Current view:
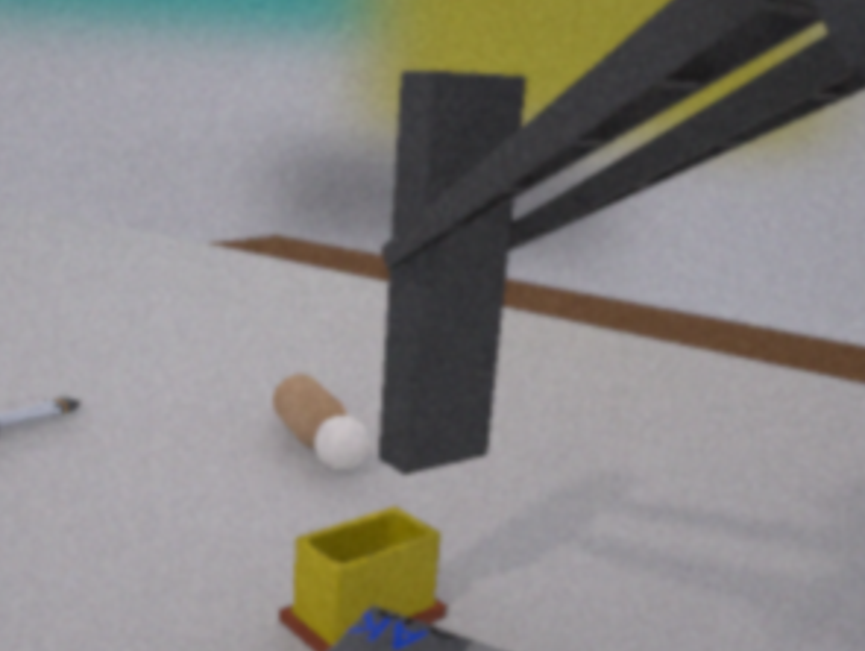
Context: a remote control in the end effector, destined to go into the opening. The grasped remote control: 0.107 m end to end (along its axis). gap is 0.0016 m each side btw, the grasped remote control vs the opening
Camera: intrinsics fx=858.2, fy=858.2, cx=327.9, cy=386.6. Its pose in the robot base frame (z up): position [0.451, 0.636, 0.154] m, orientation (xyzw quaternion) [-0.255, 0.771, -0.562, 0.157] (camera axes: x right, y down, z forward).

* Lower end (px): [433, 457]
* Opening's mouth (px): [369, 534]
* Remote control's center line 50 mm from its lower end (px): [446, 292]
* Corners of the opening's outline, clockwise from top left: [304, 538], [394, 509], [432, 531], [340, 563]
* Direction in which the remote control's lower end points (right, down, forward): [-0.04, 0.95, 0.32]
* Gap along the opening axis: 24.3 mm
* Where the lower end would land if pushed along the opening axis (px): [426, 531]
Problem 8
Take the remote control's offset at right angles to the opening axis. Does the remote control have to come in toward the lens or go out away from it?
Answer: in
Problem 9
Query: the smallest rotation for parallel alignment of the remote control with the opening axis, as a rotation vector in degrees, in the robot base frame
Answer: [0, 0, 0]
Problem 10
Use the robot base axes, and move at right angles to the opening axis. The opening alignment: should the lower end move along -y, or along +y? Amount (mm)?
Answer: +y, 13.3 mm
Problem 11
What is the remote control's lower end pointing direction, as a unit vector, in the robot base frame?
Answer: [0.00, -0.01, -1.00]
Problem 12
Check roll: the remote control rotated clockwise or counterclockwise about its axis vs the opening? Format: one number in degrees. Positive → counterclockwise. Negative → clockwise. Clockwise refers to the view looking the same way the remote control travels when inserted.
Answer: -6
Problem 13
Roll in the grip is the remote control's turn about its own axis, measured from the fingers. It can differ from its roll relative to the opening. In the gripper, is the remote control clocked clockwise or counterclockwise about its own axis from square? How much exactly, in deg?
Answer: Clockwise, 6°
